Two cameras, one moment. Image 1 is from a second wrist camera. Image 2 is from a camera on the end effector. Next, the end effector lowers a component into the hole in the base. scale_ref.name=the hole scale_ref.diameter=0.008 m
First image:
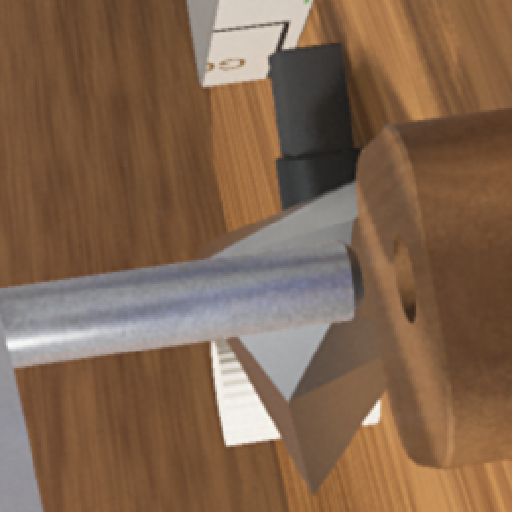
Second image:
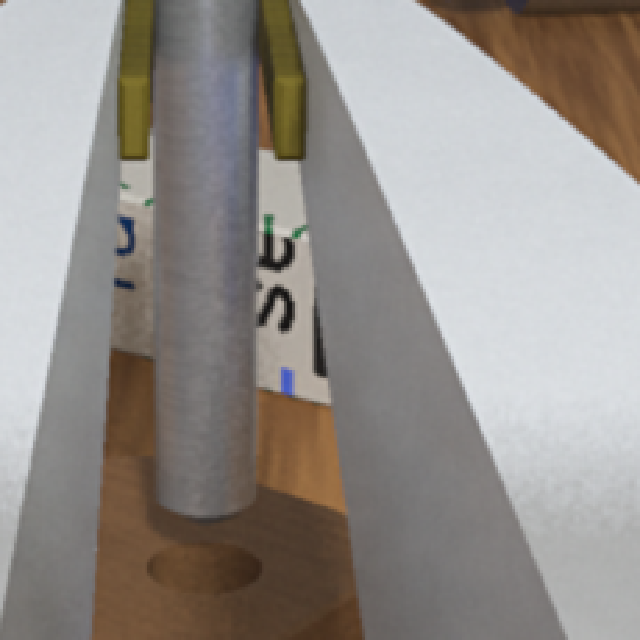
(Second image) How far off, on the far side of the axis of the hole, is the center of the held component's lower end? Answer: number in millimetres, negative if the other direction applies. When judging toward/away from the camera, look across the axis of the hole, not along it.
1

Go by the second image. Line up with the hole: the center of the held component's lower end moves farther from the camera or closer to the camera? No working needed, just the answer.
Closer
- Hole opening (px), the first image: [404, 278]
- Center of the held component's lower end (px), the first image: [358, 278]
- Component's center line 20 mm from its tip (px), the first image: [136, 309]
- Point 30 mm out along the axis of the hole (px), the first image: [69, 326]
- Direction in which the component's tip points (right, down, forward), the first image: [0.99, -0.13, 0.07]
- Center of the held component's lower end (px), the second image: [205, 508]
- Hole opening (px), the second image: [204, 567]
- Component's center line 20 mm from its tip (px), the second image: [205, 233]
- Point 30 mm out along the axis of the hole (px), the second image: [205, 151]
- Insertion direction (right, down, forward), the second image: [0.00, 0.98, 0.19]
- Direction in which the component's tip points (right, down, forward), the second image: [0.00, 0.98, 0.19]
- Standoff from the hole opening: 4 mm
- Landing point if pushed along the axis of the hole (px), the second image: [205, 562]
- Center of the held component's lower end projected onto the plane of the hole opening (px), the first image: [402, 272]
